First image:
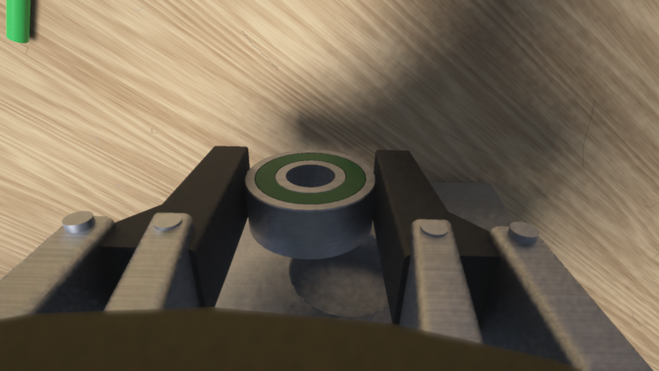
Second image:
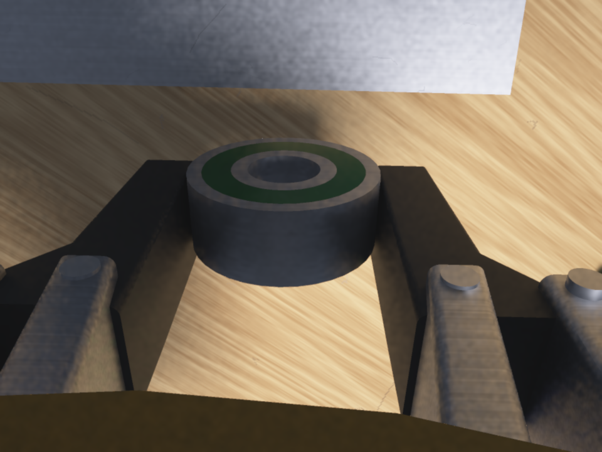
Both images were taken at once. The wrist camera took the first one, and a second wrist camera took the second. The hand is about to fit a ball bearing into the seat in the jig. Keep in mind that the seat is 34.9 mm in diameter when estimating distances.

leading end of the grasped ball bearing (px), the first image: [310, 219]
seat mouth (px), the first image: [346, 267]
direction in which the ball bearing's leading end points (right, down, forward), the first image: [-0.01, 0.87, 0.50]
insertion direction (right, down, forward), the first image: [-0.02, 0.81, 0.58]
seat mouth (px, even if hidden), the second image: [217, 61]
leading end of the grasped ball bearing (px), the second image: [284, 168]
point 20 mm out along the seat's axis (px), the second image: [221, 177]
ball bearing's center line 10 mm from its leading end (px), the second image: [284, 218]
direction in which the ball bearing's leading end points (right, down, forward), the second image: [0.01, -0.88, -0.47]
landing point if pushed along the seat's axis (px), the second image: [285, 62]
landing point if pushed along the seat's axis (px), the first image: [311, 264]
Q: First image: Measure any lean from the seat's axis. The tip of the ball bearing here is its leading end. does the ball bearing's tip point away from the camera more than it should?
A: no
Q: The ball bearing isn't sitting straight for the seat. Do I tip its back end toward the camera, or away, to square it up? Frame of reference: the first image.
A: Toward
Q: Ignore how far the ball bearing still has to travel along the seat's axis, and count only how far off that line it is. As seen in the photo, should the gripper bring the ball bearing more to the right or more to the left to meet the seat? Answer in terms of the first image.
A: It should bring it more to the right.
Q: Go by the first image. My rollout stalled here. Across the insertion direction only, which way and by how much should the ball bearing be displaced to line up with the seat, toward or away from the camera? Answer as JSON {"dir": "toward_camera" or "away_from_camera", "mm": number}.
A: {"dir": "toward_camera", "mm": 0.7}
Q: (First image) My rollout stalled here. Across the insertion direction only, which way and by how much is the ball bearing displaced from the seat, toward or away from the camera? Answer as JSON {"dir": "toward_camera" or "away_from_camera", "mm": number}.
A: {"dir": "away_from_camera", "mm": 0.7}
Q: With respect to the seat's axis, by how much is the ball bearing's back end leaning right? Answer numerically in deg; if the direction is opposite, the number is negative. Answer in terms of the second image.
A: 1
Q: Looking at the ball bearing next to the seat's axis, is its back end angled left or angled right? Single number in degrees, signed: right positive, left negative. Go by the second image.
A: 1
